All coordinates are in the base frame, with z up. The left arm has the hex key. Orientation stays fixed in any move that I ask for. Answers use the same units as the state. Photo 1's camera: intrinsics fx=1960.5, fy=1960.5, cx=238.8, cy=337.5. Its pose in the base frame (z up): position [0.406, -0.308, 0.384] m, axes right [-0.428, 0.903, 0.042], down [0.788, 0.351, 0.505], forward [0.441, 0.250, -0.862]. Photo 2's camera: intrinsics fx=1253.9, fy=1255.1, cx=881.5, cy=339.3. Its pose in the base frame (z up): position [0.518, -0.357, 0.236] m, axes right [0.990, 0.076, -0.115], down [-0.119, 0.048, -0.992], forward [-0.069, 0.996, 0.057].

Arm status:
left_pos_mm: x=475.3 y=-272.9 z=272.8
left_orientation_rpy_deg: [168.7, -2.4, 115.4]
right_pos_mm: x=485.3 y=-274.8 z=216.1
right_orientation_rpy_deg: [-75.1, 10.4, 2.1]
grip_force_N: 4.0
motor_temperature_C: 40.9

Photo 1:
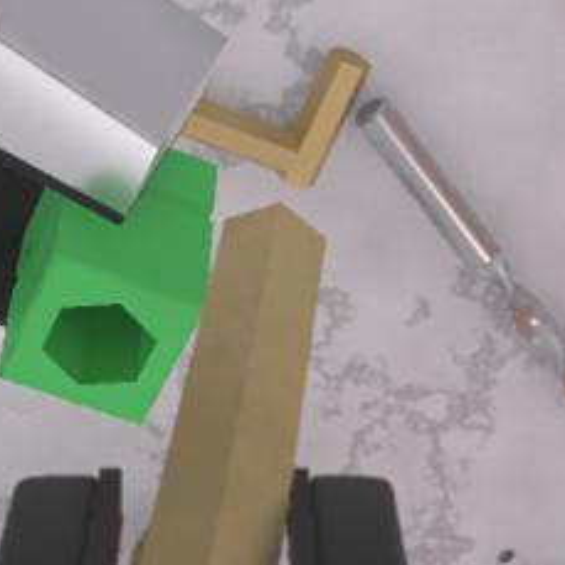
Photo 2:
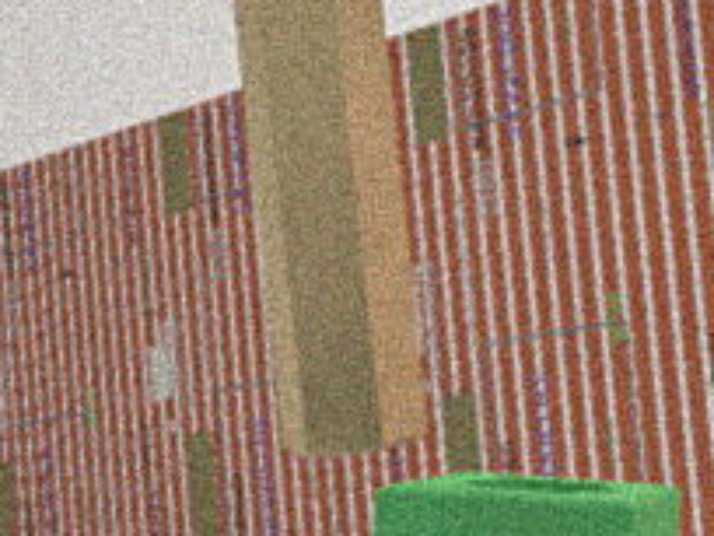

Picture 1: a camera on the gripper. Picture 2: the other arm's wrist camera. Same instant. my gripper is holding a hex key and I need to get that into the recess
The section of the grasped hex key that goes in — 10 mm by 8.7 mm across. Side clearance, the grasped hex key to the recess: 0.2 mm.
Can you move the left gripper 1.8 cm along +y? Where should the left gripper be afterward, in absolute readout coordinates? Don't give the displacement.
x=475.3 y=-254.9 z=272.8
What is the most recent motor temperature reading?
40.9 C
